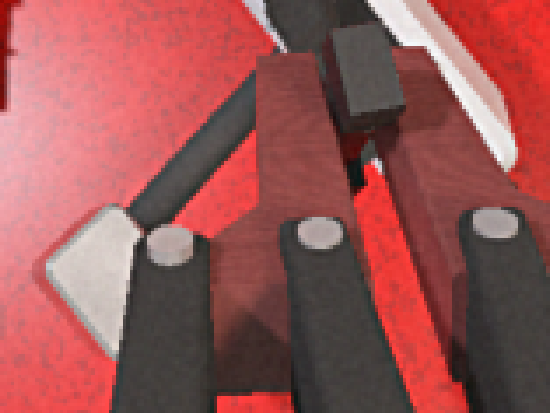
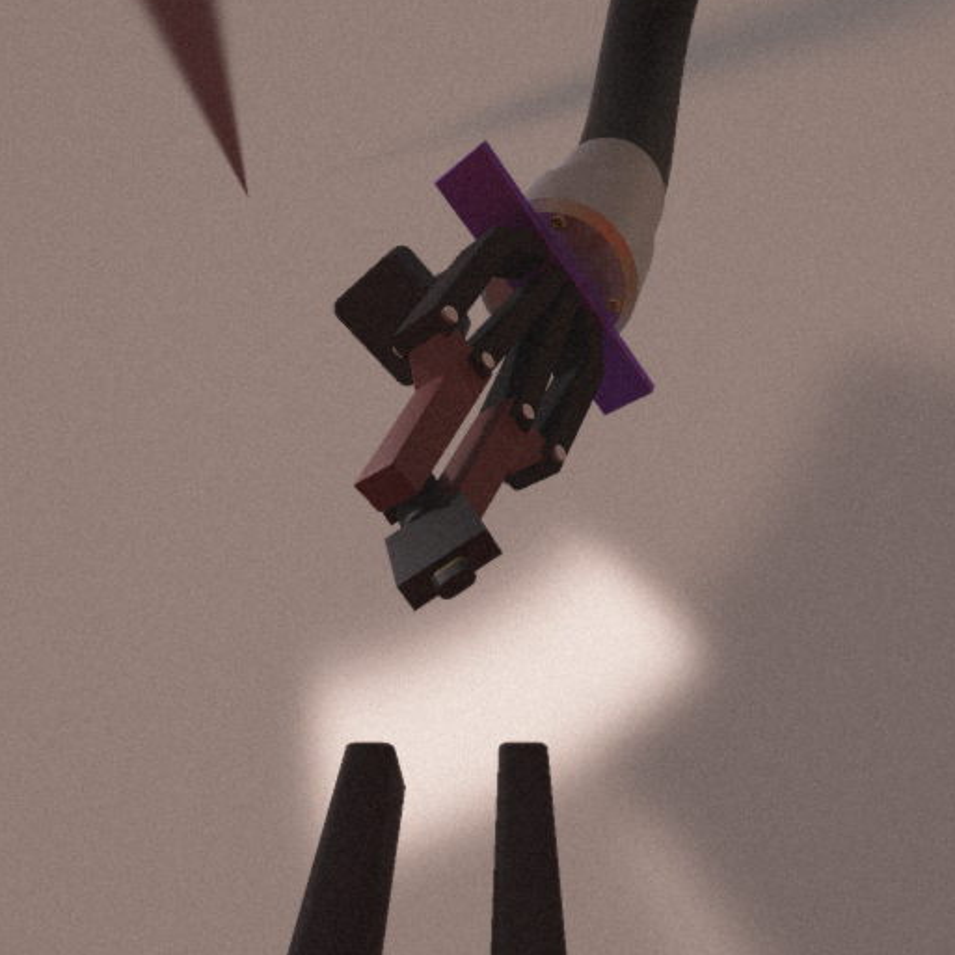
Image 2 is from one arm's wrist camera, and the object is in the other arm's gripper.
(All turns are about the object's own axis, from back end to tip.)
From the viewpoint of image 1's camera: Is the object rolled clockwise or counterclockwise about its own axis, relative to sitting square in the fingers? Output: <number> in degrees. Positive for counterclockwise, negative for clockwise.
8
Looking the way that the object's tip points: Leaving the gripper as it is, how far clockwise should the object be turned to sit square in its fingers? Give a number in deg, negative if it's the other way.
8
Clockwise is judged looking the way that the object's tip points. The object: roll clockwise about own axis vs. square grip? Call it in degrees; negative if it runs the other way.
-8
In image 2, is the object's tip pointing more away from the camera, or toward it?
toward
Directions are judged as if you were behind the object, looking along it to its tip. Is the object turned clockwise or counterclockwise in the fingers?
counterclockwise
